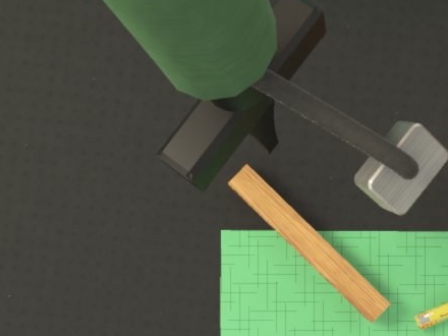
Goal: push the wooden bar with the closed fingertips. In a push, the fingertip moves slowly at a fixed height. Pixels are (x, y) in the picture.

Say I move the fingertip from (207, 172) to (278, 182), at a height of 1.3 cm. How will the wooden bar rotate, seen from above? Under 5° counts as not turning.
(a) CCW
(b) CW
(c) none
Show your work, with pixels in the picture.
In the picture, it goes mostly right.
The center of mass is at (308, 243).
The push's line passes above the center of mass.
Pushing right, above the center of mass, turns it clockwise.
Answer: b
